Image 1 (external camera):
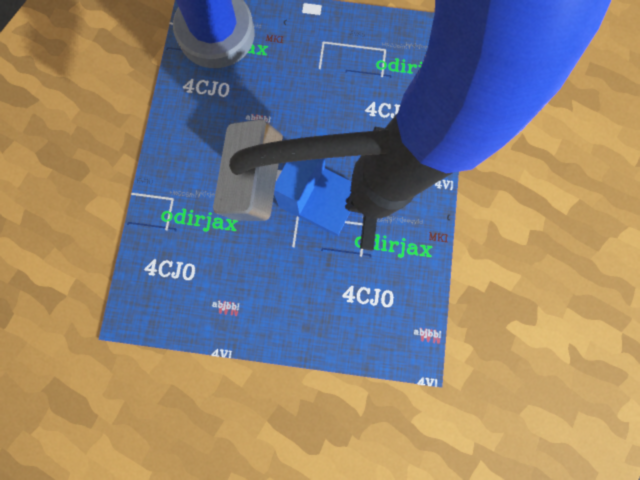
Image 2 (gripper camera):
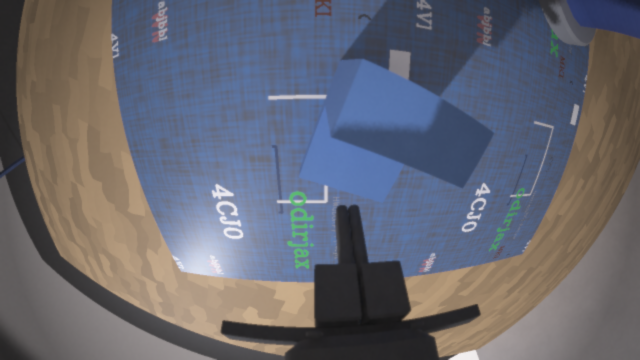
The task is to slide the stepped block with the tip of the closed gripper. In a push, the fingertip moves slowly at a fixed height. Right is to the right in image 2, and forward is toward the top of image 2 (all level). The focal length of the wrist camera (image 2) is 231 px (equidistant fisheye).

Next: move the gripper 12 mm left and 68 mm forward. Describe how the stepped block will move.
It slides, and turns clockwise by about 25° (seen from above).
